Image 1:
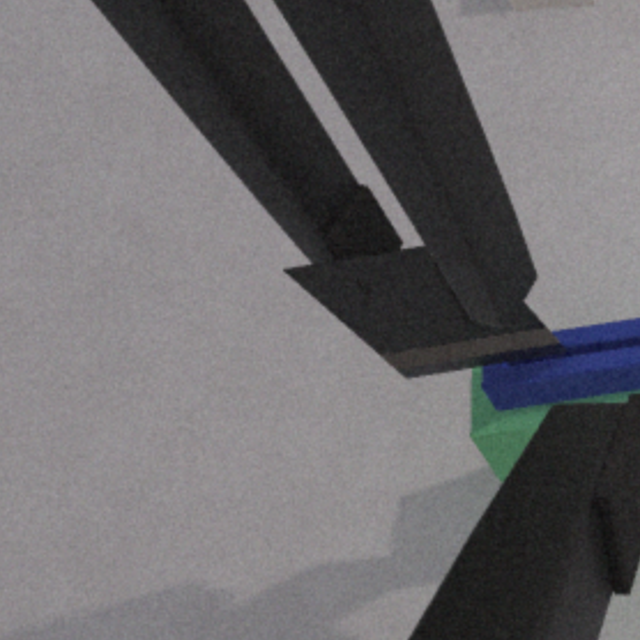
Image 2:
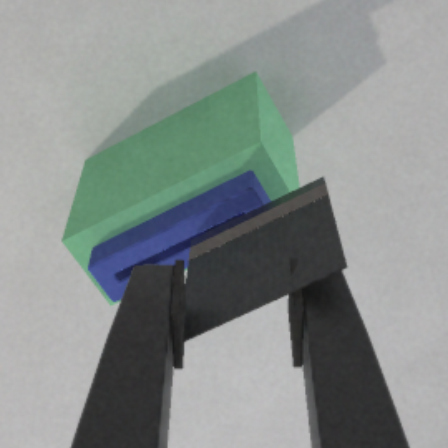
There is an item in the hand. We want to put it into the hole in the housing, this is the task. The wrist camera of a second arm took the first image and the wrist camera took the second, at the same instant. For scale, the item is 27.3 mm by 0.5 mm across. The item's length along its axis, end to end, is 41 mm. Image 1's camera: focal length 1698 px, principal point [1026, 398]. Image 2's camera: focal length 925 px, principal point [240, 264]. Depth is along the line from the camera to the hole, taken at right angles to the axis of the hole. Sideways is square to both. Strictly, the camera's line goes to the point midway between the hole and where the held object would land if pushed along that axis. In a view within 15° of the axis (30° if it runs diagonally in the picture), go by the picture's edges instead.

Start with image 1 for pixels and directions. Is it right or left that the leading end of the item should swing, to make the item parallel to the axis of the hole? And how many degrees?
Left, 7°
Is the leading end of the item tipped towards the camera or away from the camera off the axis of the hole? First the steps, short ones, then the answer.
Leading end at [486, 364]
30 mm back along its center line: [408, 287]
If it were straight, that would be at [421, 259]
The difference has a component of 17.4 px towards the camera
At about 5.18 px/mm, that's 17.4 / 5.18 = 3.4 mm
Its back end leans asin(3.4 / 30) = 7° that way, so its leading end points away from the camera
So: Away
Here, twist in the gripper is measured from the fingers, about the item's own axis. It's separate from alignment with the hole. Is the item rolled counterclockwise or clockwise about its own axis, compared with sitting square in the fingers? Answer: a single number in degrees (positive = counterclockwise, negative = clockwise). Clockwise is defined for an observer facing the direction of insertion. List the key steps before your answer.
Across its leading end, its midline runs from [410, 377] to [563, 352]
Square in the fingers, that would run from [418, 344] to [556, 385]
So it's rolled about 26° counterclockwise
So: +26
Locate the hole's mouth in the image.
[590, 347]
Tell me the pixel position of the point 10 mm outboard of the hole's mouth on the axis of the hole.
[573, 314]
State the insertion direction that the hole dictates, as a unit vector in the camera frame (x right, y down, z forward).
[0.05, 0.51, 0.86]
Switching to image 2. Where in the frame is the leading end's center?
[257, 209]
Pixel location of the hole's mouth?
[180, 247]
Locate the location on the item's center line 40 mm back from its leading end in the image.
[260, 303]
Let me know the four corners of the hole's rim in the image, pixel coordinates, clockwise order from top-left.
[114, 274], [244, 212], [248, 220], [119, 281]
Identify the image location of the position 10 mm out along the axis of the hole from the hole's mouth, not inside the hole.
[177, 276]
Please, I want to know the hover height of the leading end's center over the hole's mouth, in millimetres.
1.0 mm
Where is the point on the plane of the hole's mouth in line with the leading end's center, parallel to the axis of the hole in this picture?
[256, 206]
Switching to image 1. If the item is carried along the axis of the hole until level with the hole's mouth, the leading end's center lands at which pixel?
[488, 367]
